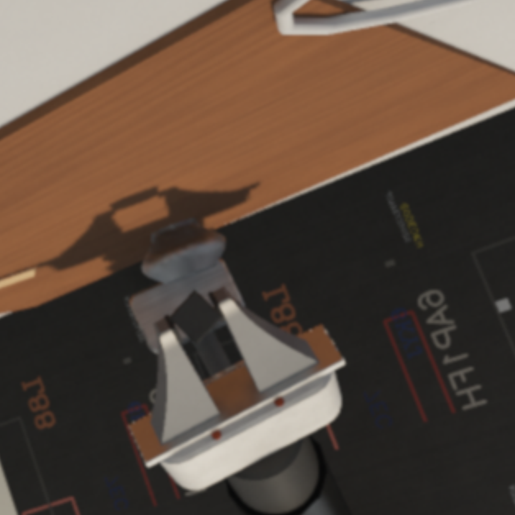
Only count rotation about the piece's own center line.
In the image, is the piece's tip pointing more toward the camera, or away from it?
Toward
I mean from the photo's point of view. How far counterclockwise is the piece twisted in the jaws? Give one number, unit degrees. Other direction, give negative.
19
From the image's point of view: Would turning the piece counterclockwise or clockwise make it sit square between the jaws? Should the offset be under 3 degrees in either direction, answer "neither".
Clockwise
